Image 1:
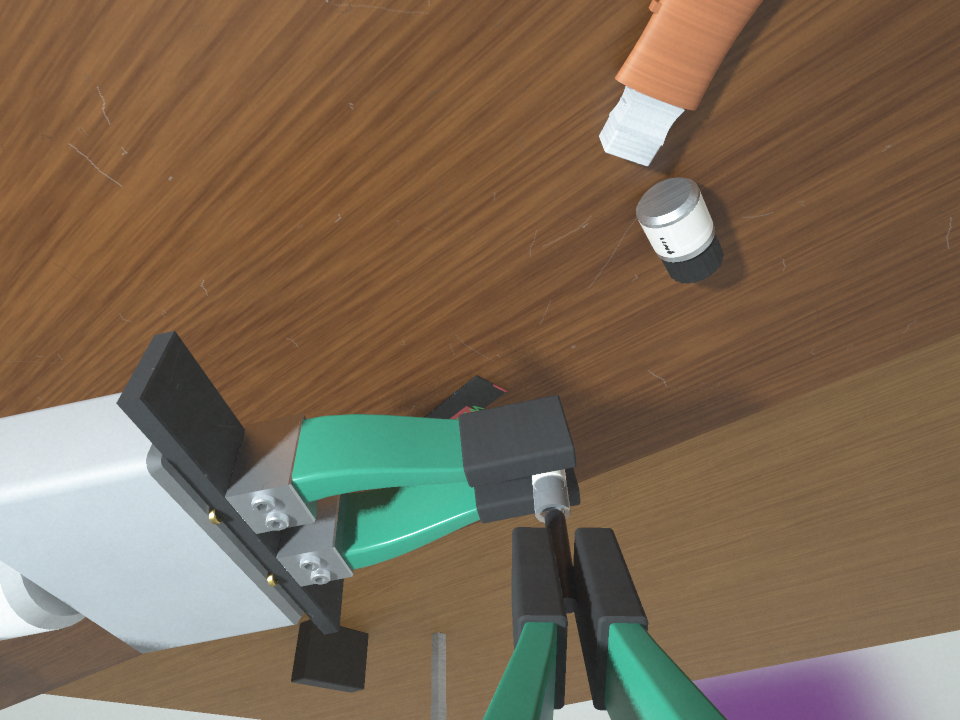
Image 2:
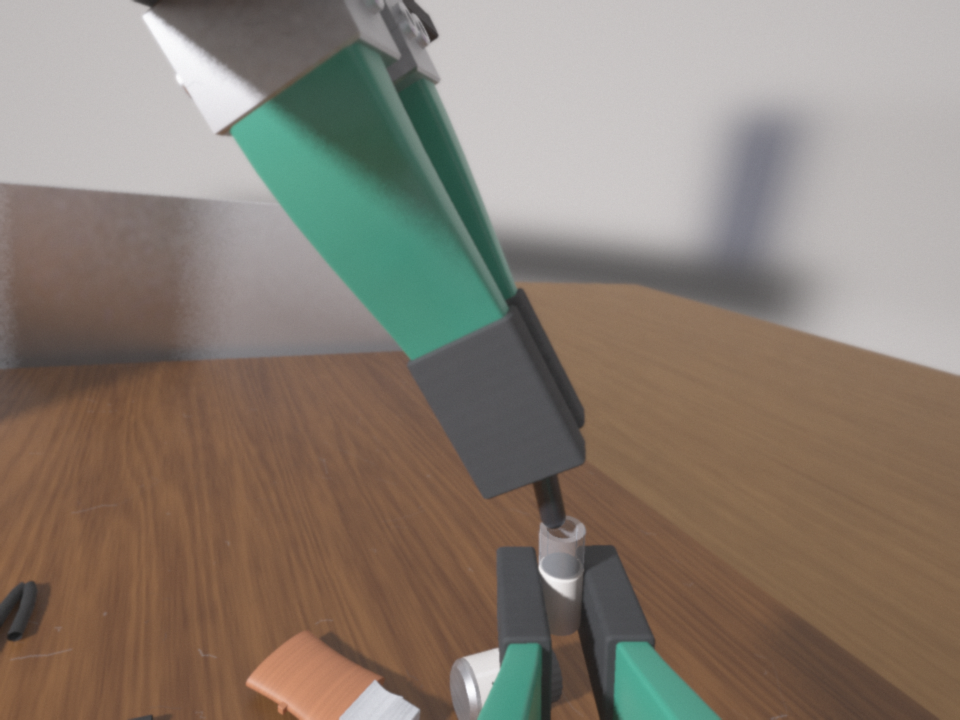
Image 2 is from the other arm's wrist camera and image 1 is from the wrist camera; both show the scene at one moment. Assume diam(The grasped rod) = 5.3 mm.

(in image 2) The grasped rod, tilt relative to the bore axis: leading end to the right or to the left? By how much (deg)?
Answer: Right, 12.1°

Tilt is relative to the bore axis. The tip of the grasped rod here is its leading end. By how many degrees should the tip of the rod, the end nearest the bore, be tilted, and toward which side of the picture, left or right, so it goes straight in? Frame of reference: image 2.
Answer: 12.1° to the left
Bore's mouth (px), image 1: (552, 513)
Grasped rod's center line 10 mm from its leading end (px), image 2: (546, 483)
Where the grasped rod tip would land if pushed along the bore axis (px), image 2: (555, 527)
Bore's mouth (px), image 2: (562, 528)
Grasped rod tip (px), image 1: (554, 511)
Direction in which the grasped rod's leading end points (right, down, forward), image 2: [0.22, 0.93, 0.30]
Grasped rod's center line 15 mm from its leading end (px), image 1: (560, 559)
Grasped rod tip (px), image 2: (555, 526)
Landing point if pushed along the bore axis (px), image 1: (553, 510)
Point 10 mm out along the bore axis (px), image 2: (564, 485)

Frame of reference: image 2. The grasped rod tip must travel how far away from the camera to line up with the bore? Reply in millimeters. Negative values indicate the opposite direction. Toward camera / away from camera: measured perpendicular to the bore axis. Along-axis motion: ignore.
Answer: -0.2
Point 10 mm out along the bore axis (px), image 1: (556, 549)

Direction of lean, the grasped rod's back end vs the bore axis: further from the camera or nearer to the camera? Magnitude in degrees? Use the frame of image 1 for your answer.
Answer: Nearer, 12.0°

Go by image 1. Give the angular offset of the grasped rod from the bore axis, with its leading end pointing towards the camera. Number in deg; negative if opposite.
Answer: -12.0
